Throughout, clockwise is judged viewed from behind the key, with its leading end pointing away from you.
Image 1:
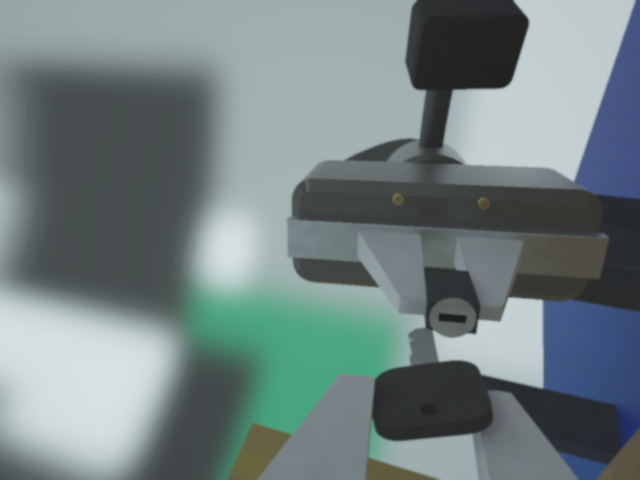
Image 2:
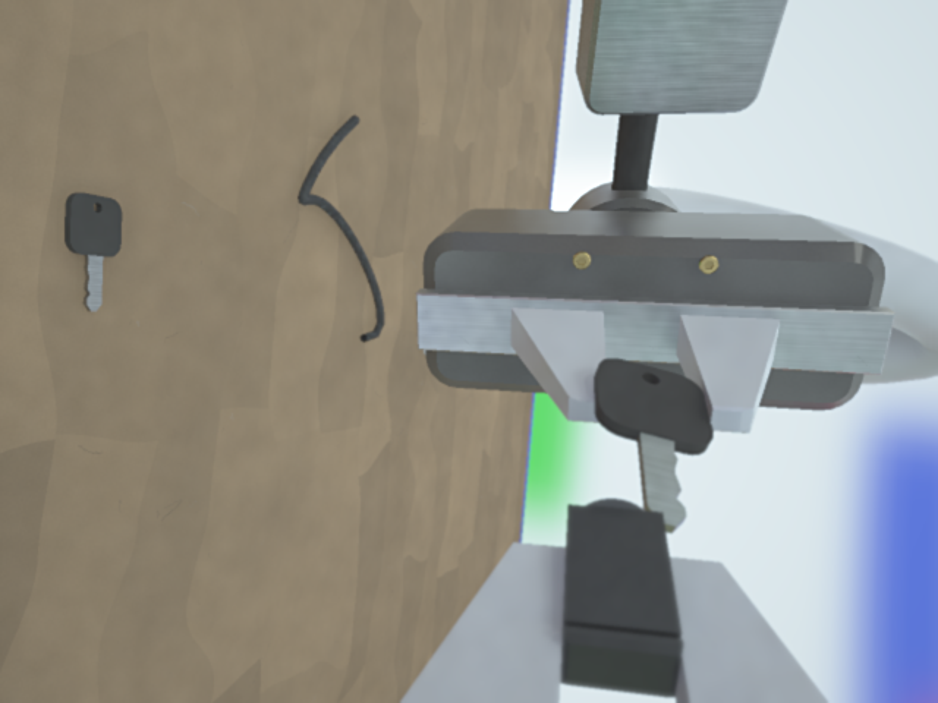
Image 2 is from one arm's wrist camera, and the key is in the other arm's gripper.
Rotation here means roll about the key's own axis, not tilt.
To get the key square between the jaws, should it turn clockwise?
Yes
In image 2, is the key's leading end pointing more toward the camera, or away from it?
Toward
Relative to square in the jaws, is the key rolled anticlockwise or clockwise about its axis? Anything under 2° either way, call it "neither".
Anticlockwise
